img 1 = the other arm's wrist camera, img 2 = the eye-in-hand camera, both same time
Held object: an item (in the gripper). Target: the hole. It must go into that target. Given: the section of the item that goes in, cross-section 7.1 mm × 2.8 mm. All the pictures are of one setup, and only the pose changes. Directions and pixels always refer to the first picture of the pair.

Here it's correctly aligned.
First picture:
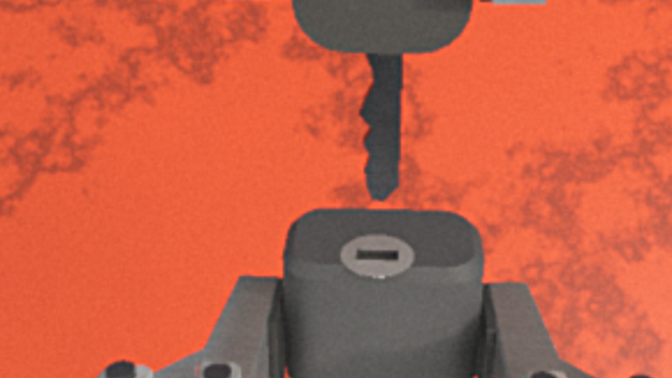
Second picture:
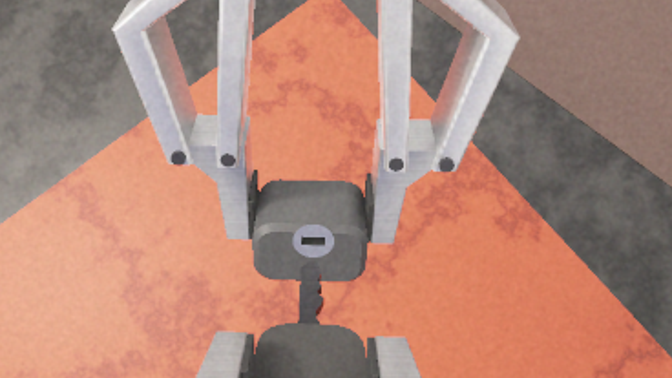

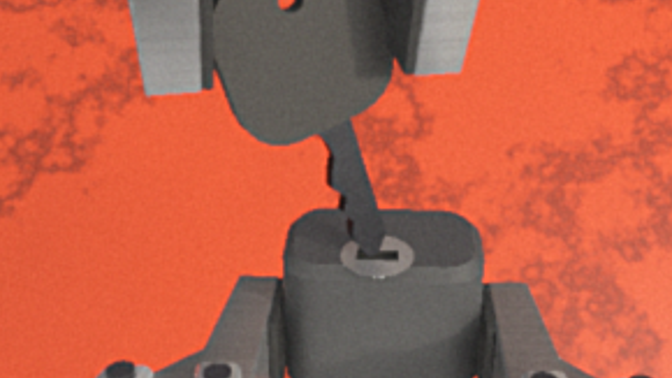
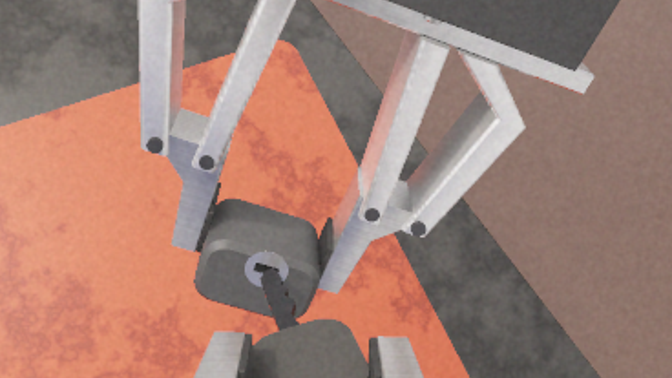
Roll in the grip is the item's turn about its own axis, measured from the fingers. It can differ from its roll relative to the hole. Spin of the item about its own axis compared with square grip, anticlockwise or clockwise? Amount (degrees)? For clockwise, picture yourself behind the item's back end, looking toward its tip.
Anticlockwise, 10°
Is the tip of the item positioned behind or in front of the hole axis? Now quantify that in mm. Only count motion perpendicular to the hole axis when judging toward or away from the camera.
0 mm
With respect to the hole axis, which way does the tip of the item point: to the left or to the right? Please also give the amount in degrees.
Right, 16°
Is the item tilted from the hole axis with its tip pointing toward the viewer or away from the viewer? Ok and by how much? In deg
Away, 3°
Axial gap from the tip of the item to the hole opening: 1 mm

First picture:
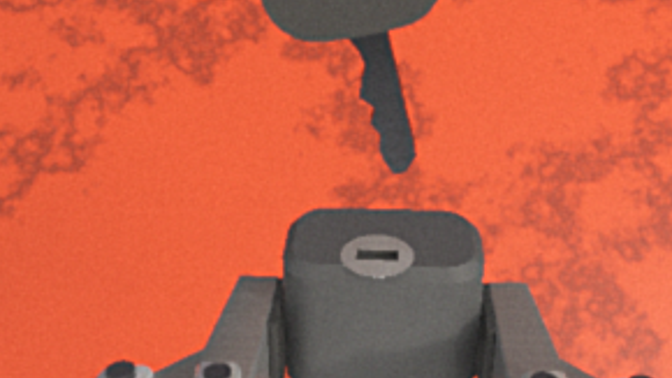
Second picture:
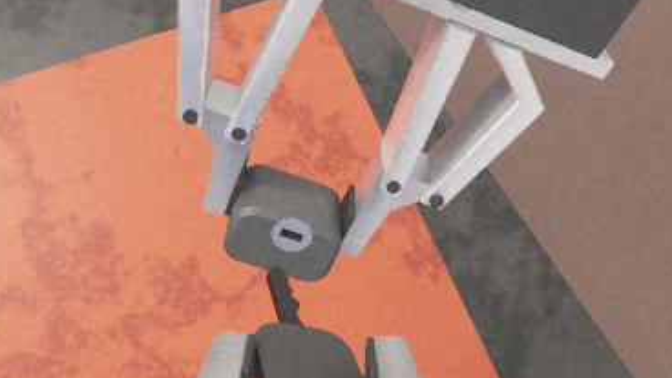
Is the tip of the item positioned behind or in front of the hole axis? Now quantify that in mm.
Behind, 2 mm
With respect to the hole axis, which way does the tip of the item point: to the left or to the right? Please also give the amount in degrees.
Right, 13°
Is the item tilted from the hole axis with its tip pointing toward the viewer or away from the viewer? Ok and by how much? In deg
Away, 7°
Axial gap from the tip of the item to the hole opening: 16 mm

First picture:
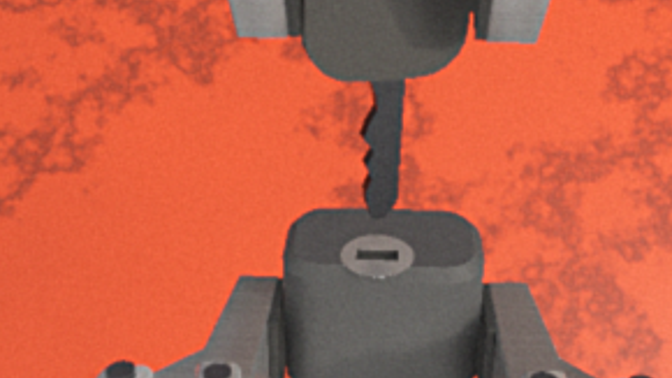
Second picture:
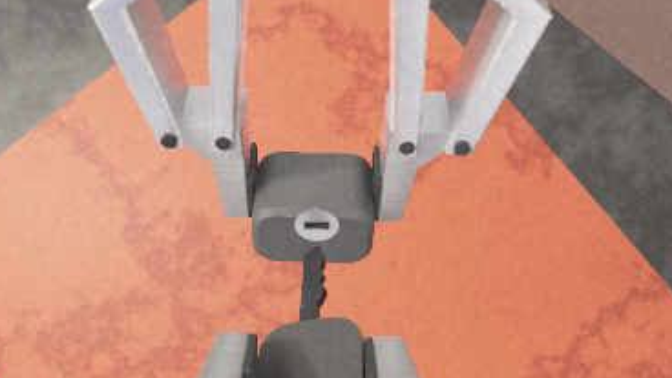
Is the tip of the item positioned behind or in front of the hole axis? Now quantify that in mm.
Behind, 4 mm
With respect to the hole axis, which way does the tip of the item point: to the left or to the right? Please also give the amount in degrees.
Left, 2°
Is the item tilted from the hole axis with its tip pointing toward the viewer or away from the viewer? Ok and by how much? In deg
0°
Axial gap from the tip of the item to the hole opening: 6 mm
